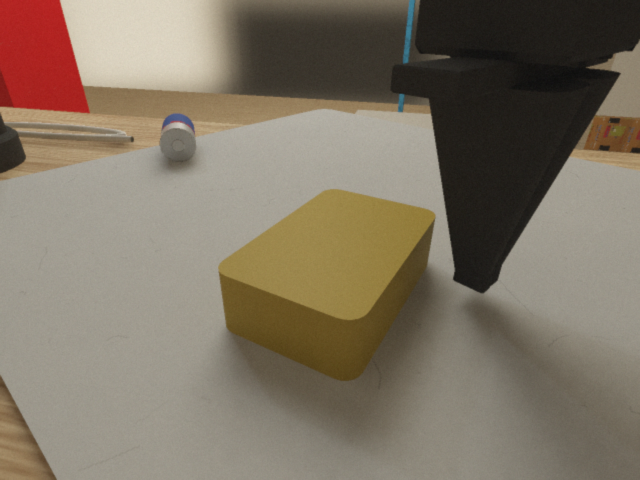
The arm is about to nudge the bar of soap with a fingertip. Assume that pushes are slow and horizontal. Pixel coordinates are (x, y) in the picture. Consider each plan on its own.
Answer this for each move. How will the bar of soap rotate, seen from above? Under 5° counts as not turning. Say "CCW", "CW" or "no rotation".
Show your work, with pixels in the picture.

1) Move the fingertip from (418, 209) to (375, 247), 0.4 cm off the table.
Center of mass: (338, 263)
The line of the push goes through the center of mass.
That leaves almost no lever to turn it.
Answer: no rotation

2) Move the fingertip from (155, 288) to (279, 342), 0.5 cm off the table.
Center of mass: (338, 263)
Looking along the push, its line passes 4.2 cm right of the center of mass.
Pushing on the right turns it counterclockwise.
Answer: CCW

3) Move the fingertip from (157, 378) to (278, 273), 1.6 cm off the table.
Center of mass: (338, 263)
Looking along the push, its line passes 1.4 cm left of the center of mass.
Pushing on the left turns it clockwise.
Answer: CW
